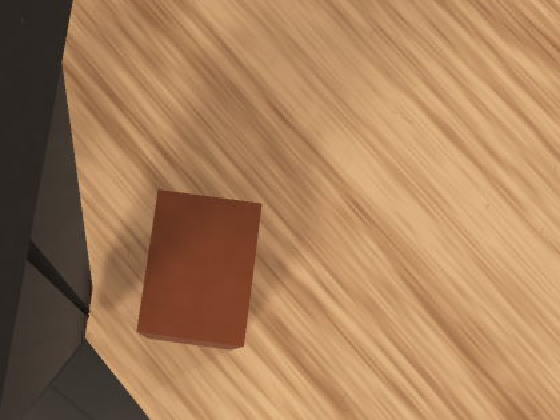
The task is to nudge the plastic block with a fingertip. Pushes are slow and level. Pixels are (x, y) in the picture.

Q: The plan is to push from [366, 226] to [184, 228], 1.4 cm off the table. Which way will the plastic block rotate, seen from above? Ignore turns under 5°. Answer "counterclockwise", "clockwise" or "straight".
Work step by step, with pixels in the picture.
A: In the picture, it goes mostly left.
The center of mass is at [198, 278]. Projected to the push's height, it's at [197, 282].
The push's line passes above the center of mass.
Pushing left, above the center of mass, turns it counterclockwise.
Answer: counterclockwise
